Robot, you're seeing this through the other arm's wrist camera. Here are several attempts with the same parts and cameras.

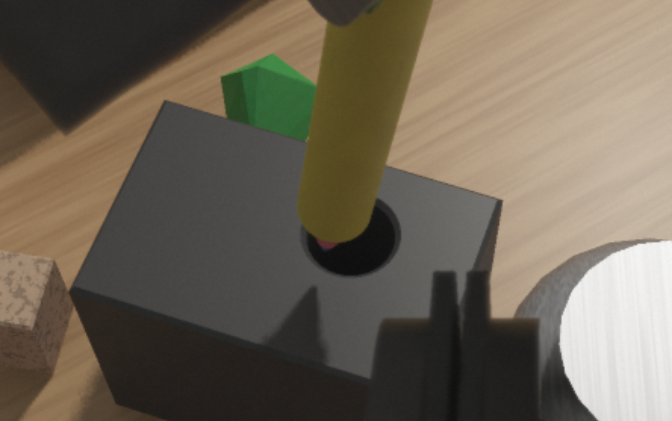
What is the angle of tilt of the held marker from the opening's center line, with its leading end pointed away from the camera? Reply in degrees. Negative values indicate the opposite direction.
7
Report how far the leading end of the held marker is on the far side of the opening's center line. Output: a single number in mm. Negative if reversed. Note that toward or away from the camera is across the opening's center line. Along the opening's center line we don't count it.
-6
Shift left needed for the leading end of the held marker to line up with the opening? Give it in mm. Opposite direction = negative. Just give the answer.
-4
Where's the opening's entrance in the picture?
(350, 233)

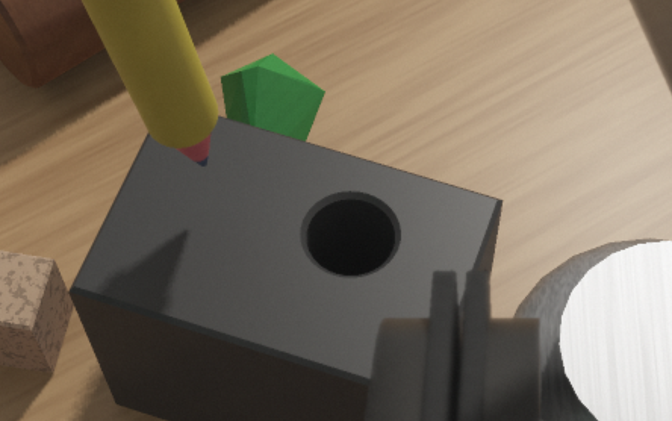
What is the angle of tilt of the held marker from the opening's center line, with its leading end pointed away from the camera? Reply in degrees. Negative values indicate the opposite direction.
4
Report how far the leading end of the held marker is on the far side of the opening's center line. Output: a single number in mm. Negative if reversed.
10
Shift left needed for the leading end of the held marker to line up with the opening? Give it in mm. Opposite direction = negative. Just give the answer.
-23
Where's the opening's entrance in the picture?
(350, 233)

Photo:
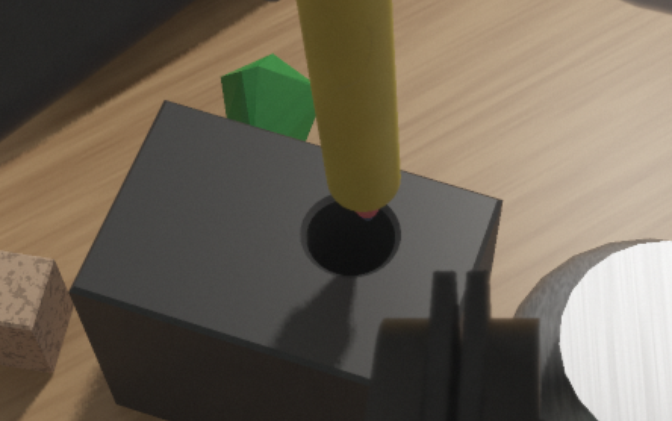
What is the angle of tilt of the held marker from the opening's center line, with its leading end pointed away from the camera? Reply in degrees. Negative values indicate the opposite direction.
8
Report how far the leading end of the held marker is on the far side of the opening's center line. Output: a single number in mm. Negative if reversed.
-1
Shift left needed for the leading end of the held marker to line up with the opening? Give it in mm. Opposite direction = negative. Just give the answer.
3
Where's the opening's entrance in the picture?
(350, 233)

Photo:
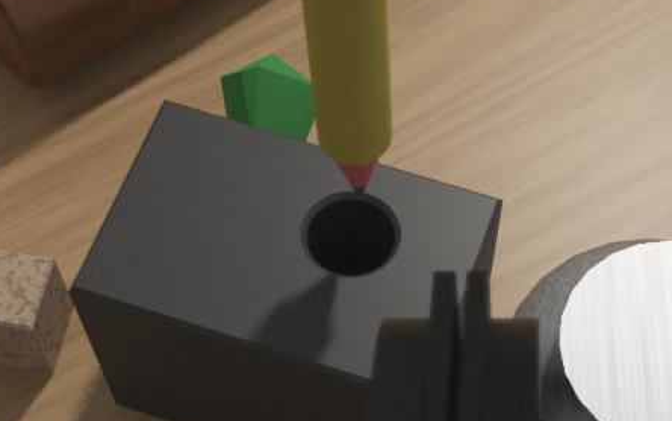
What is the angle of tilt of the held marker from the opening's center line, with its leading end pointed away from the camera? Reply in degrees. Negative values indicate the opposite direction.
-2
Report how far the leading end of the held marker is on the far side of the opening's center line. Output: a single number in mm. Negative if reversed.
1
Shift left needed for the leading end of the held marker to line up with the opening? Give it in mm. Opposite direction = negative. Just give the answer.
2
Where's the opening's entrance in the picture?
(350, 233)

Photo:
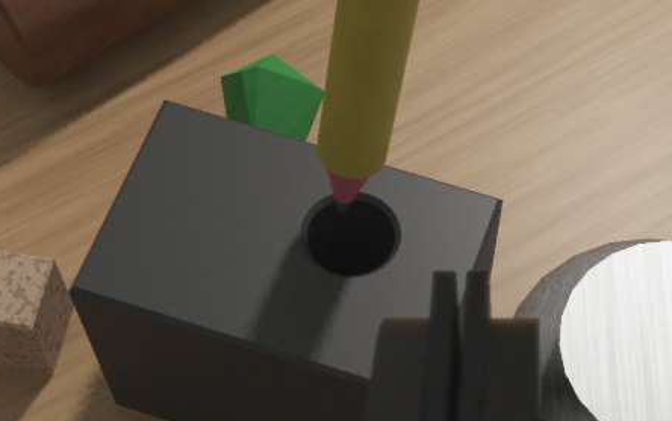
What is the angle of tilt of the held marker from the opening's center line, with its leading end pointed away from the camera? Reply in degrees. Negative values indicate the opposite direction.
-6
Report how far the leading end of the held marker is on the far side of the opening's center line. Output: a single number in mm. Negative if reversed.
5
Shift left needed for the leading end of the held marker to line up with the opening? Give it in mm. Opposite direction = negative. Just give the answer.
-1
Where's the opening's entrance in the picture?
(350, 233)

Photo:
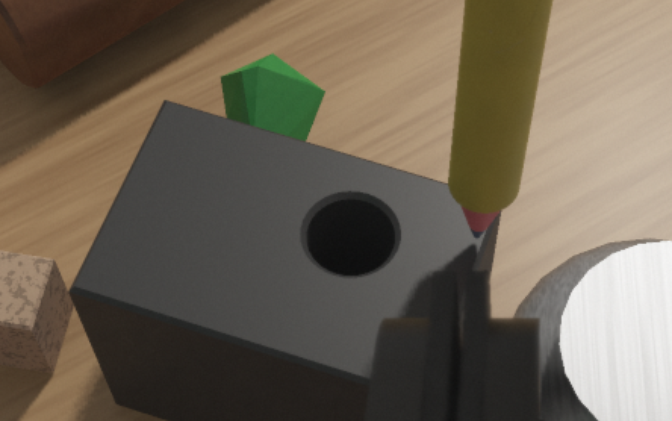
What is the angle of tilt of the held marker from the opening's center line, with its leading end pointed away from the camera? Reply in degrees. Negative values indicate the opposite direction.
-2
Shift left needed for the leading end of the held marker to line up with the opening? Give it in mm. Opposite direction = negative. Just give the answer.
21
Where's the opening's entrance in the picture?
(350, 233)

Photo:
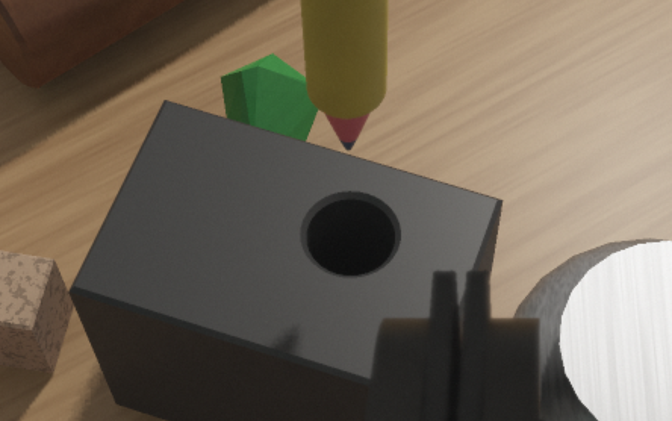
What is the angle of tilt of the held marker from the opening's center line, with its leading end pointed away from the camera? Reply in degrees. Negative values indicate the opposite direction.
0
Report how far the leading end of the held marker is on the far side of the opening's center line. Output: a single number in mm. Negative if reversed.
0
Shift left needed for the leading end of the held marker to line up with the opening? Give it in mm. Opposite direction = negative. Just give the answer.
0
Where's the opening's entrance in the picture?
(350, 233)

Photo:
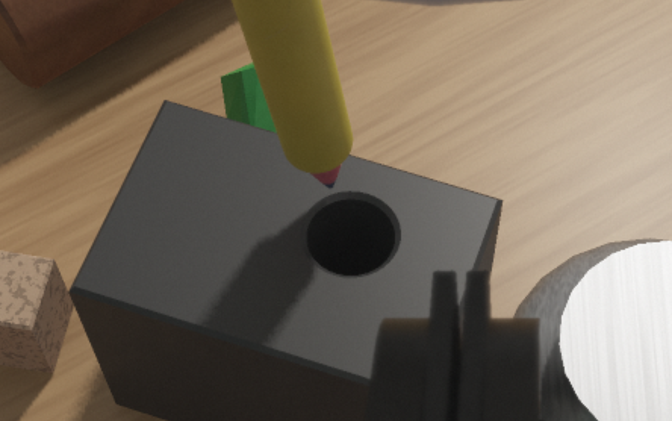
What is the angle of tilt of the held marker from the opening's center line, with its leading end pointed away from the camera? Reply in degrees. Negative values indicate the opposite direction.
5
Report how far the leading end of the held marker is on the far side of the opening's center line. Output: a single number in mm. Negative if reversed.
8
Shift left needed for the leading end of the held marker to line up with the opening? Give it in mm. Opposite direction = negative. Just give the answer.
-3
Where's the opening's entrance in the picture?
(350, 233)
